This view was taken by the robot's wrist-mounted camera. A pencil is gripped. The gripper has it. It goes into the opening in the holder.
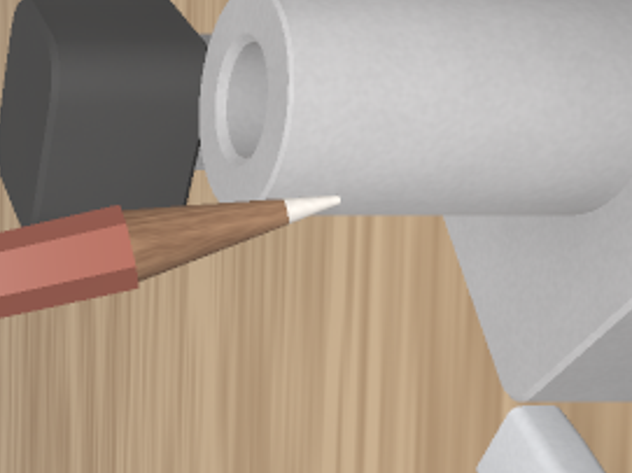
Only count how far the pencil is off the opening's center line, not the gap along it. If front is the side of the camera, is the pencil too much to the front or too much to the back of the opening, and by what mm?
Too much to the front, 25.5 mm.

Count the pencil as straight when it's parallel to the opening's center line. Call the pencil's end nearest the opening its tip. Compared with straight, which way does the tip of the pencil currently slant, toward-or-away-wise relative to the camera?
Toward the camera

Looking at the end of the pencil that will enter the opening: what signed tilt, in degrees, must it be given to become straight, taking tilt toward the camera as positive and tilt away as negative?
-14°

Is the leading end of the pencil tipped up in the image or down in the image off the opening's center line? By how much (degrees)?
up, 14°

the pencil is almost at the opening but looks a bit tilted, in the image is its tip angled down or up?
its tip is angled up.

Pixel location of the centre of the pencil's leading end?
[339, 199]

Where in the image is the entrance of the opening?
[240, 100]

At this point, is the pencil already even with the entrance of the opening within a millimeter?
yes

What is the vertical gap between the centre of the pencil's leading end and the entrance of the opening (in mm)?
0.3 mm

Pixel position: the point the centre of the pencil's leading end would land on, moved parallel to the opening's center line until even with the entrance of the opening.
[342, 199]
